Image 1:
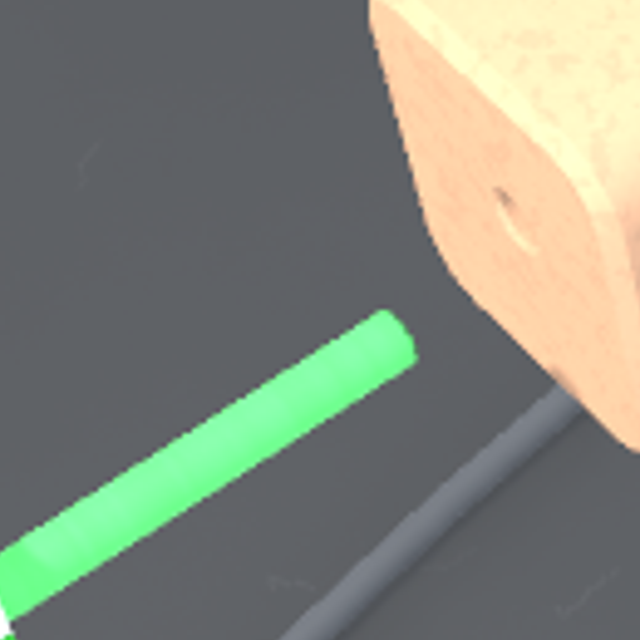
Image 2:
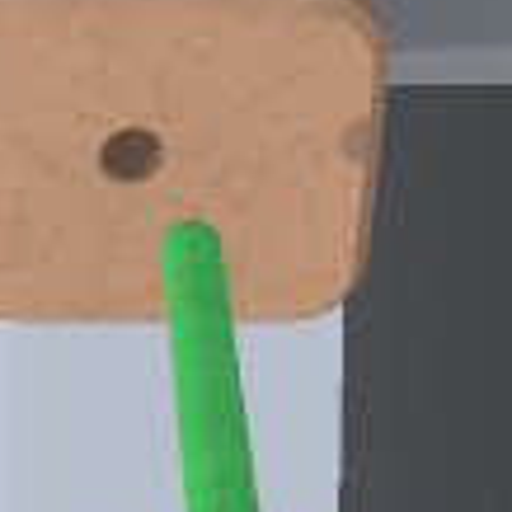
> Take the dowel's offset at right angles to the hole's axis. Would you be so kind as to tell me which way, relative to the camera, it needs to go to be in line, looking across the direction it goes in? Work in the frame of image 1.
Toward the camera
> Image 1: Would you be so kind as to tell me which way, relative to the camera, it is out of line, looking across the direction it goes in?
Away from the camera
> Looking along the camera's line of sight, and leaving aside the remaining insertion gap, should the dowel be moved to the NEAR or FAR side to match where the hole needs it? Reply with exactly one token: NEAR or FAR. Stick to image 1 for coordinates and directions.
NEAR
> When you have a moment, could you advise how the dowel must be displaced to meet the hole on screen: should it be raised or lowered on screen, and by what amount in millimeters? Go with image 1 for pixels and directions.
Raised, 2.4 mm
